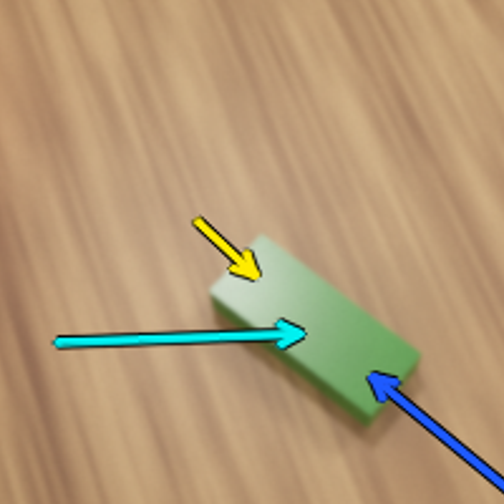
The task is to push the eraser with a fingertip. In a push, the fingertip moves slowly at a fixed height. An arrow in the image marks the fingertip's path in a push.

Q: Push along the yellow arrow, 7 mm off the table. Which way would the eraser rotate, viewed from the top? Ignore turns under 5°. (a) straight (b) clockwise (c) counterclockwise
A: a
